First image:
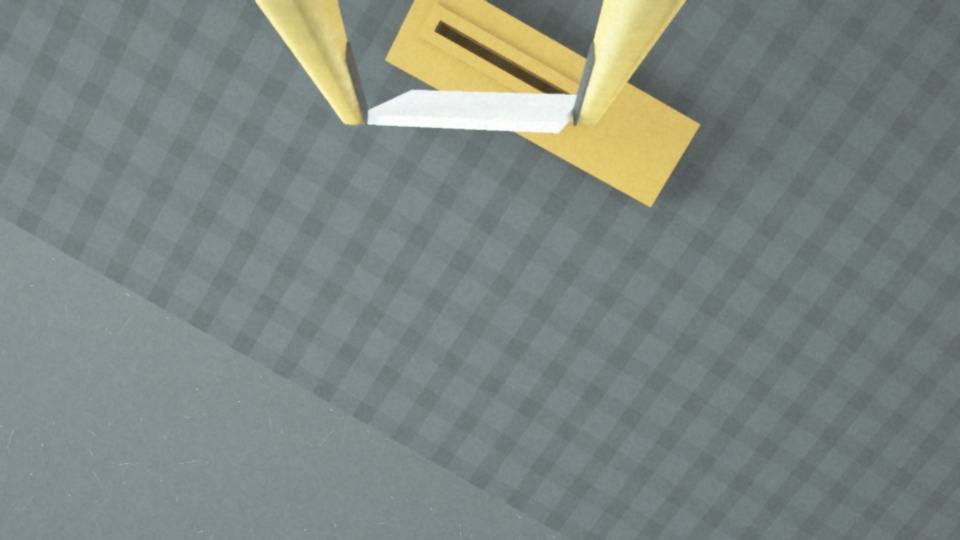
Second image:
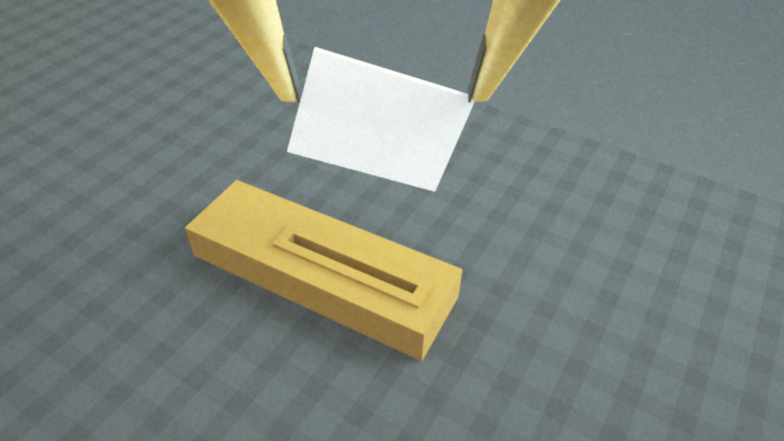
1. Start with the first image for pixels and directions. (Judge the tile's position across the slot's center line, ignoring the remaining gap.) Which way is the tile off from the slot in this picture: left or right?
left
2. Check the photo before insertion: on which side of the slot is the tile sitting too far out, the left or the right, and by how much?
The left, 6 mm
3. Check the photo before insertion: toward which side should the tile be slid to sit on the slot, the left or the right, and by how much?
The right, 6 mm
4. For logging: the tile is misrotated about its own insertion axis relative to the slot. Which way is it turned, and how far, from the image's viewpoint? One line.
counterclockwise 28 degrees
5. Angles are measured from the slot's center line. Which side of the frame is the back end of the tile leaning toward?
Left
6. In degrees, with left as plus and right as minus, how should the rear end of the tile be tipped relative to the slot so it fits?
-18°
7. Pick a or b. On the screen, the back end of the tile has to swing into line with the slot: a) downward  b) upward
b
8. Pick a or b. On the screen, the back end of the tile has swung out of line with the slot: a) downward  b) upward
a
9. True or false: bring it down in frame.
False
